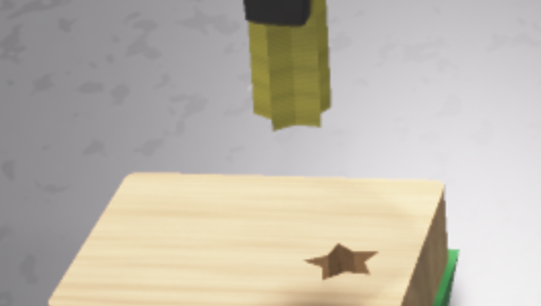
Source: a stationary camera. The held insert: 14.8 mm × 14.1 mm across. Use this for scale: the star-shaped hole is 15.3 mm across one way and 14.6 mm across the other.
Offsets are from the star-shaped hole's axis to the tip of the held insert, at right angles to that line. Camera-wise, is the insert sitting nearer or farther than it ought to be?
farther

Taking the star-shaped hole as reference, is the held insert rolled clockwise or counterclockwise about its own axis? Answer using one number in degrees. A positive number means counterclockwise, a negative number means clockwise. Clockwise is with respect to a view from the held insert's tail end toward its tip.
0
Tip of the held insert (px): (293, 115)
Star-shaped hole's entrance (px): (342, 261)
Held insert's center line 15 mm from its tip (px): (289, 42)
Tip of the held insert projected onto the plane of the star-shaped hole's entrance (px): (307, 260)
